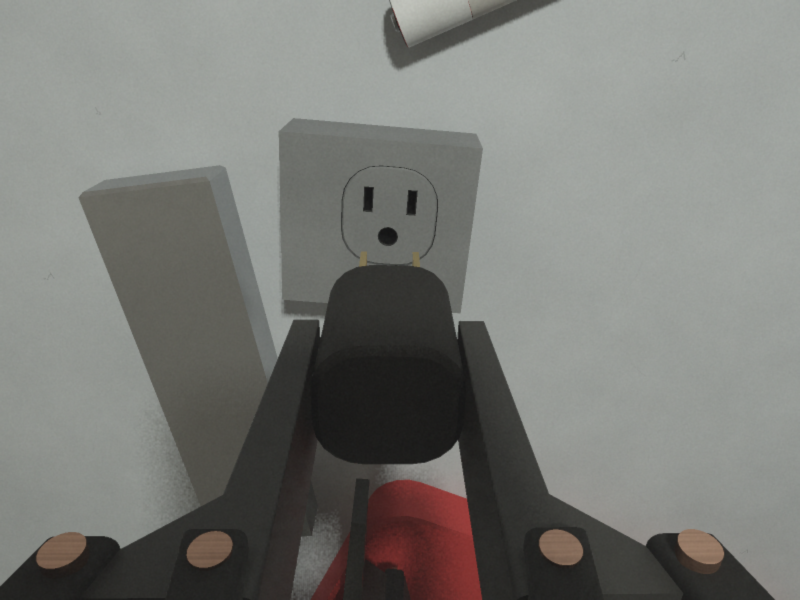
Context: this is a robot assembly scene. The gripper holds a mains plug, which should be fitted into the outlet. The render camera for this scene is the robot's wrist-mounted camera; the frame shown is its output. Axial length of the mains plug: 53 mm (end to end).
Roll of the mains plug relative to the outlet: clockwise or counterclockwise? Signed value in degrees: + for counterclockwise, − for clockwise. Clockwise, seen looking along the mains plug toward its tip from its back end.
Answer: +3

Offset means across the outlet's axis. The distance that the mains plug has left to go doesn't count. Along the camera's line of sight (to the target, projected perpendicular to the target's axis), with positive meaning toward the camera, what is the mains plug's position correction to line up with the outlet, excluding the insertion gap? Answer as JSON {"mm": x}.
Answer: {"mm": 6}

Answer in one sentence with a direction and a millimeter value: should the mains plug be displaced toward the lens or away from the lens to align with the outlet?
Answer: It should be displaced 6 mm toward the lens.

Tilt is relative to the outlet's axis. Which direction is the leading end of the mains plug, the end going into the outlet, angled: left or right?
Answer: left

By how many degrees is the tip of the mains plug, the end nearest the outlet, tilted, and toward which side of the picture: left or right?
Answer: 2° to the left

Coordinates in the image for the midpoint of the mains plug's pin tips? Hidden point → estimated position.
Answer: (389, 281)

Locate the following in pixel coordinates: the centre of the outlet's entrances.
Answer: (389, 218)

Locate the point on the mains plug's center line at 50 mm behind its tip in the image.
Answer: (388, 402)

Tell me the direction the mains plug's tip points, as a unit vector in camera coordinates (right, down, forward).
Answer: [-0.03, -0.45, 0.89]

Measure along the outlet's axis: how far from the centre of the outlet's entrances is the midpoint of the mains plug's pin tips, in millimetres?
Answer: 30 mm

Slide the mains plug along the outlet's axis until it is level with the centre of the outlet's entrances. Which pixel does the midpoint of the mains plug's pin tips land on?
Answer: (394, 238)

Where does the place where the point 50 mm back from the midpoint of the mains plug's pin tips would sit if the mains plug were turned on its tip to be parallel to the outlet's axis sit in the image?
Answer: (376, 401)
